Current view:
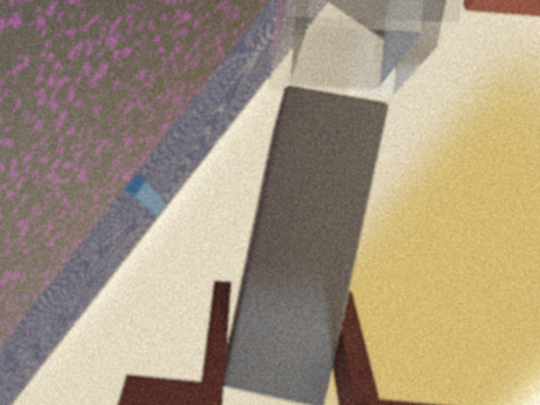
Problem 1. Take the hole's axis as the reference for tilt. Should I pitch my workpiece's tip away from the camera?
No.
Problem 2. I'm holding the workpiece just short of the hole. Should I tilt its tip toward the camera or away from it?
Toward the camera.
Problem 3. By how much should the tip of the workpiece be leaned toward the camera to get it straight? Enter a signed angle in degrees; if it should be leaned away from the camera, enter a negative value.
3°
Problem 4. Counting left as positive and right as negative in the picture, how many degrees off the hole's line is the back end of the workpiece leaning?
7°
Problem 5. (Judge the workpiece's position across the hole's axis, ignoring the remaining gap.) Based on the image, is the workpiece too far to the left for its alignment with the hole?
Yes
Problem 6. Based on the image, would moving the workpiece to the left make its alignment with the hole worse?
Yes
